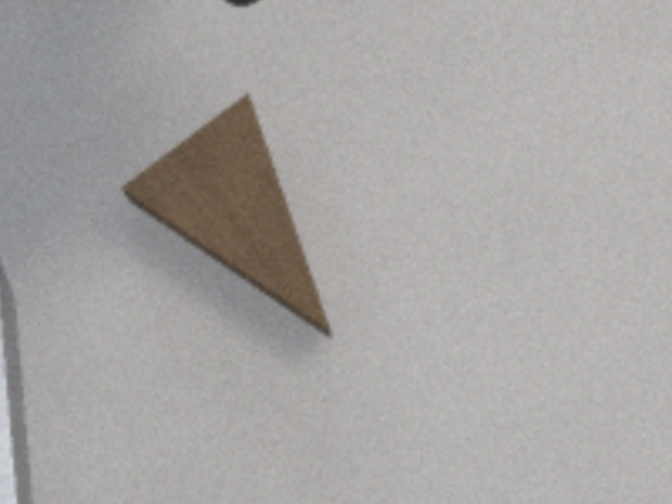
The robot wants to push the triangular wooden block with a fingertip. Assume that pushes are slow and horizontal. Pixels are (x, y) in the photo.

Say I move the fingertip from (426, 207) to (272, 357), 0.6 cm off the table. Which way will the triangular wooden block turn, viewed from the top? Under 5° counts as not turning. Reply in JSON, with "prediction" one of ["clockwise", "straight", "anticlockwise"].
{"prediction": "clockwise"}
